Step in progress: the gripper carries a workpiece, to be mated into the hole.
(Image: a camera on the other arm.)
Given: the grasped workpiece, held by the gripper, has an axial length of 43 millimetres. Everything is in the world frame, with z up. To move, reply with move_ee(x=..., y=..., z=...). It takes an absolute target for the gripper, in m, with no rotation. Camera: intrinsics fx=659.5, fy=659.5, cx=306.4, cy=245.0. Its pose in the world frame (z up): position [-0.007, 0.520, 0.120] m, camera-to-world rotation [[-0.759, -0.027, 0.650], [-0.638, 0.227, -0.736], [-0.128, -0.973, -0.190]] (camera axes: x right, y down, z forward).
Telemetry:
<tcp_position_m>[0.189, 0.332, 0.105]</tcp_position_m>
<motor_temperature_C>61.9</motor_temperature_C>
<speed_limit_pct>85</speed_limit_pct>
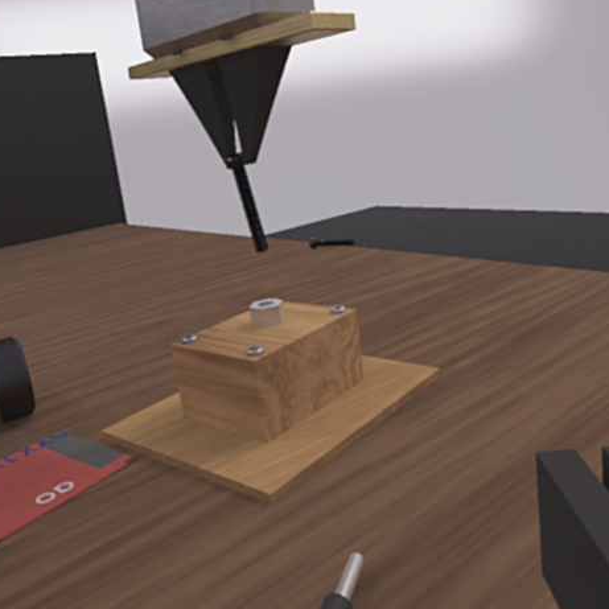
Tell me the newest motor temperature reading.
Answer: 61.9 C
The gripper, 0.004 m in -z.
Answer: move_ee(x=0.189, y=0.332, z=0.101)
